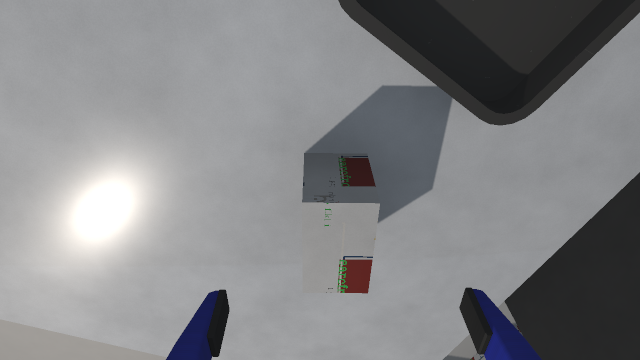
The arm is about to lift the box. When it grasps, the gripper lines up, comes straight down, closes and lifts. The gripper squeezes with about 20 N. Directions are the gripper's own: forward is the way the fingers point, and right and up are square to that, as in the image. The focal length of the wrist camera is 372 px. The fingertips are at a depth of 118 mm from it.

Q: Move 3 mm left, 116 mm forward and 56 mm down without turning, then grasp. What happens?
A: It's held firmly, and lifts cleanly.
